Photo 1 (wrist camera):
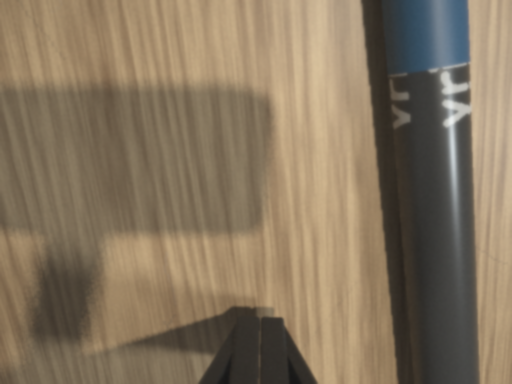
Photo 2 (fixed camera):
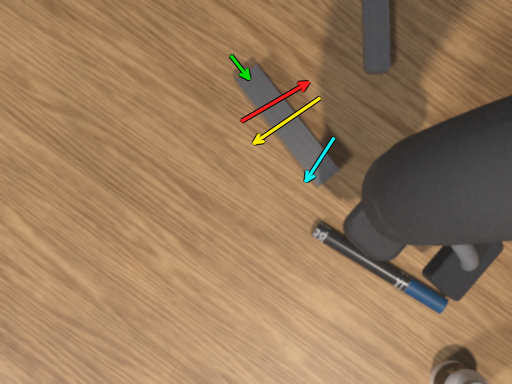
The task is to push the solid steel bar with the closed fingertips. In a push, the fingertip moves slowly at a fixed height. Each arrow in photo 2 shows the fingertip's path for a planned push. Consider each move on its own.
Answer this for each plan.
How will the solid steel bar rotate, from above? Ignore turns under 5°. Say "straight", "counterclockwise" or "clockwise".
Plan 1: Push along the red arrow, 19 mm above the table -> clockwise
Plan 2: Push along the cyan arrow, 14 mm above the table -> clockwise
